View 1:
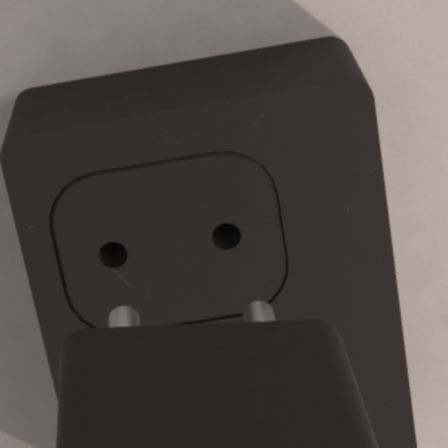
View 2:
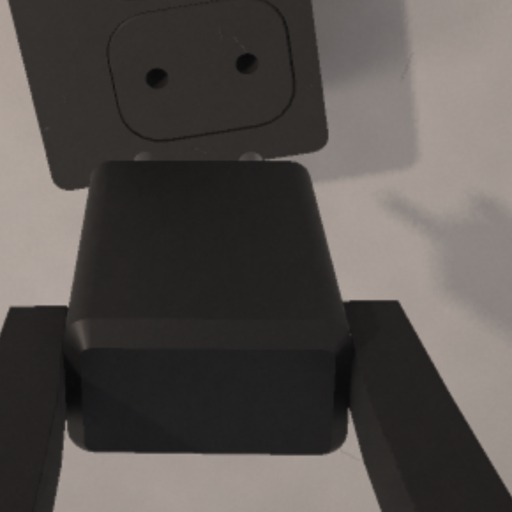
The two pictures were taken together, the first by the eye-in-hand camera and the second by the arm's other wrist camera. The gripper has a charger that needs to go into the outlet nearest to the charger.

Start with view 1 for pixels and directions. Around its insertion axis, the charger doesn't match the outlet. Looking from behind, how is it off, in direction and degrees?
Clockwise by 9.1°
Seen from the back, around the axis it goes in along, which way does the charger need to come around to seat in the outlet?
Counterclockwise
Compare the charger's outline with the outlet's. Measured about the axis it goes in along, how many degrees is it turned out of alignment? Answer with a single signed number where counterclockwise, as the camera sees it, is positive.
-9.1 degrees
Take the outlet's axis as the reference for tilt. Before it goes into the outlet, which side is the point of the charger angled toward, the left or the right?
It's angled toward the left.
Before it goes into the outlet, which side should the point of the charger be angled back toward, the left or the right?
It should be angled back toward the right.
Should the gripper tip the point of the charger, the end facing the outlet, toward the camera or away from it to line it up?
Away from it
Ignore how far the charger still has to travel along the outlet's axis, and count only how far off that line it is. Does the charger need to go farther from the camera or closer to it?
Farther from the camera, by 3.6 mm.
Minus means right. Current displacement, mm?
-2.6 mm
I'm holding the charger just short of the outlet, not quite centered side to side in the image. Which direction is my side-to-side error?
Rightward.
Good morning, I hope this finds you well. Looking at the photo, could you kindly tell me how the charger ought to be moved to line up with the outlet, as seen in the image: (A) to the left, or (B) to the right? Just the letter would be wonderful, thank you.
A
